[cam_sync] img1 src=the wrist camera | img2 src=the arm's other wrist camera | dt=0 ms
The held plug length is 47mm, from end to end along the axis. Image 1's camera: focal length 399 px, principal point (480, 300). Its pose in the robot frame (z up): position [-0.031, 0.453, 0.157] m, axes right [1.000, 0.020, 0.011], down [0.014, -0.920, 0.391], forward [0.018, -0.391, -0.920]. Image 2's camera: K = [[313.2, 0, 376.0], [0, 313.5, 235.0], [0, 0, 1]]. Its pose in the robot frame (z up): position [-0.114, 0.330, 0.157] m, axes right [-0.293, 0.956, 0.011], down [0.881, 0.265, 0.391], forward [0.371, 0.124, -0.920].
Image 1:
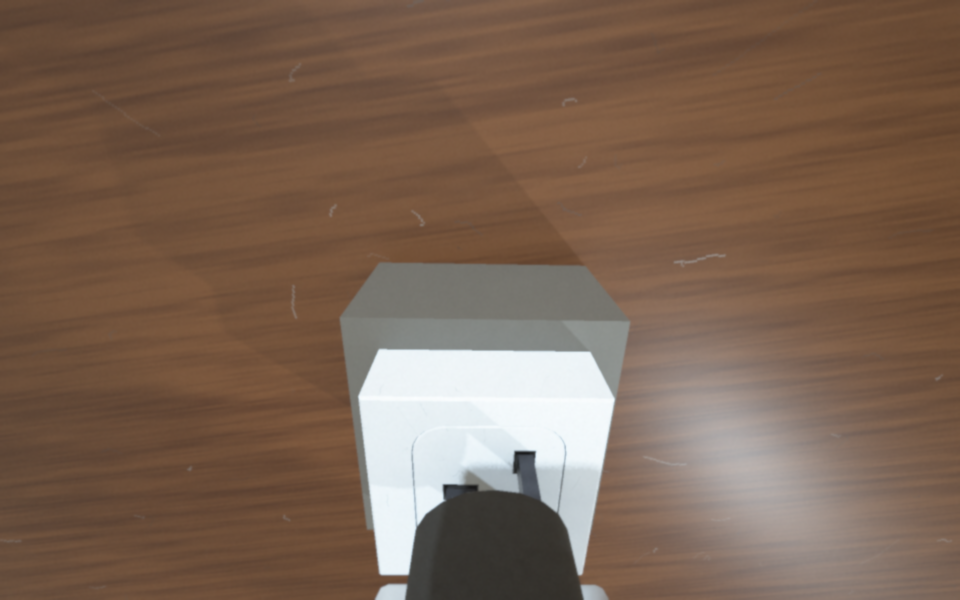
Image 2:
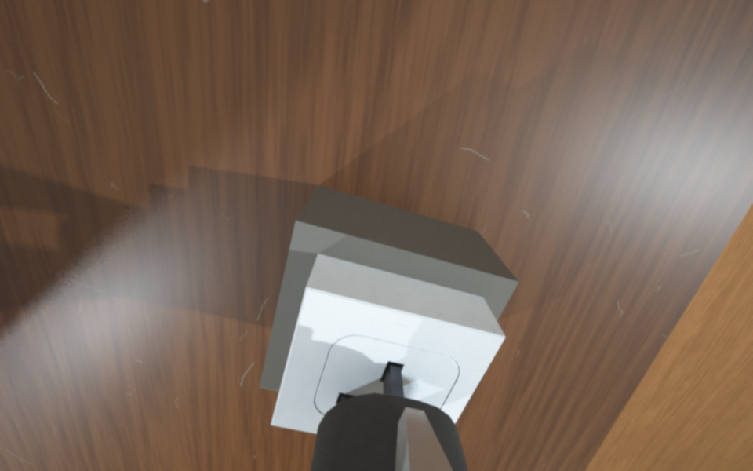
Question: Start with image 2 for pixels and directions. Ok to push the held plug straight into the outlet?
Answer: Yes. It's lined up and straight, so slide it straight in.
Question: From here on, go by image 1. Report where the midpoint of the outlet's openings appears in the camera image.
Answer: (487, 492)
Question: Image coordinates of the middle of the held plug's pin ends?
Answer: (488, 492)
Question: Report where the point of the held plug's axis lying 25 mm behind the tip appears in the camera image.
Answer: (491, 587)
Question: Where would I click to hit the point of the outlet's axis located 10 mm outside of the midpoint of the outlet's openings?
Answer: (488, 525)
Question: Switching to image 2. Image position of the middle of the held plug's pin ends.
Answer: (385, 388)
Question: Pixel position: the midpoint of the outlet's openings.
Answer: (385, 388)
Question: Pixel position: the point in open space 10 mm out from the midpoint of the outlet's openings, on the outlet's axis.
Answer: (386, 414)
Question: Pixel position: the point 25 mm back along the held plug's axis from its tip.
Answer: (388, 463)
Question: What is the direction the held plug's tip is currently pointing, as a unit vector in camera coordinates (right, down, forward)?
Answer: [-0.01, -0.39, 0.92]
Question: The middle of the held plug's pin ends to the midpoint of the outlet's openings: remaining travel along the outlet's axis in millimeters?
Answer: 0.2 mm
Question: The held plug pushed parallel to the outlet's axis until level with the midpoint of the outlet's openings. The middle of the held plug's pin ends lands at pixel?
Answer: (385, 388)
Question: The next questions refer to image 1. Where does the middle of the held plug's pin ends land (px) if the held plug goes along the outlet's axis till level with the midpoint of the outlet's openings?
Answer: (488, 492)
